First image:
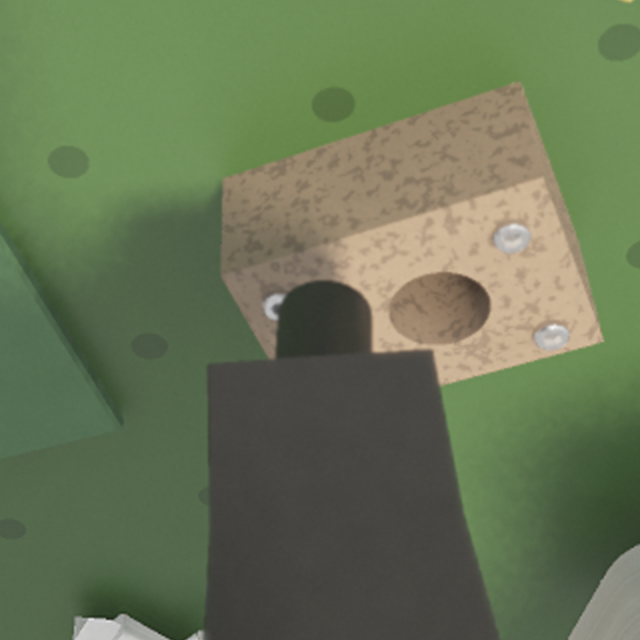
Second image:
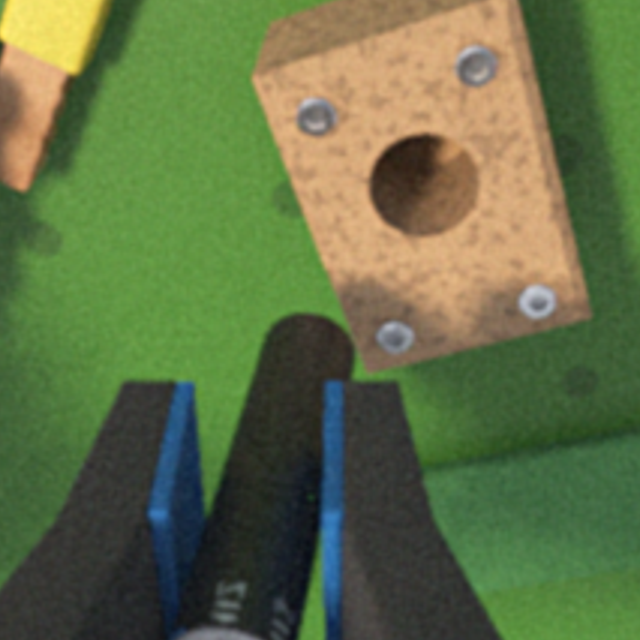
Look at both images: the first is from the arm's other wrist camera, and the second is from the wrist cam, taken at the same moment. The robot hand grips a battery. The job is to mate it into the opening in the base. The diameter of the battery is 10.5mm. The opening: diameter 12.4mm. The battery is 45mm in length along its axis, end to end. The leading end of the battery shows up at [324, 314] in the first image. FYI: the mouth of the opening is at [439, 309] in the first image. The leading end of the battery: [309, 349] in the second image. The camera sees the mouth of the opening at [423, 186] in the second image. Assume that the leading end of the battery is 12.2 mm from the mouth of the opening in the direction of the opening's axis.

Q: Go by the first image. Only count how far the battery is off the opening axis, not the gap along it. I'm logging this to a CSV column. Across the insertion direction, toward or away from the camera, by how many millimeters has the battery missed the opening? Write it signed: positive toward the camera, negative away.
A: 12.8
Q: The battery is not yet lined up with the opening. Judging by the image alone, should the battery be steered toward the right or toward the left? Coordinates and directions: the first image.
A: Toward the right
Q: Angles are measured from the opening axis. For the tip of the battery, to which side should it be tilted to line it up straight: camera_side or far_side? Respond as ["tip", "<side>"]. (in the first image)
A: ["tip", "camera_side"]
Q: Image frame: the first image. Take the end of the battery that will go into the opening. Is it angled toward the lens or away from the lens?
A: Away from the lens
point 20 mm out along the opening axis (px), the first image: [457, 434]
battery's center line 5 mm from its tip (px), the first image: [324, 344]
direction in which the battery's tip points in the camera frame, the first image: [0.09, -0.60, 0.79]
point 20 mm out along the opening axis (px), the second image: [424, 275]
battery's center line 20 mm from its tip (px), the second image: [278, 470]
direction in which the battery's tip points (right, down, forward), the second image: [0.14, -0.65, 0.75]
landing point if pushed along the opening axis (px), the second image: [317, 293]
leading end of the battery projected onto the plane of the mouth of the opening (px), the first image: [320, 241]
